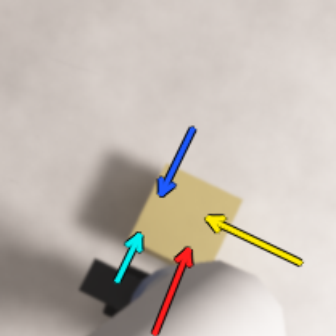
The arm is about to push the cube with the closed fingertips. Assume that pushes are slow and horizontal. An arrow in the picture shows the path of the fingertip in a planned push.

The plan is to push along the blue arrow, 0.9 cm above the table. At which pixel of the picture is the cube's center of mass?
(183, 223)

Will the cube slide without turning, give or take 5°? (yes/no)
no
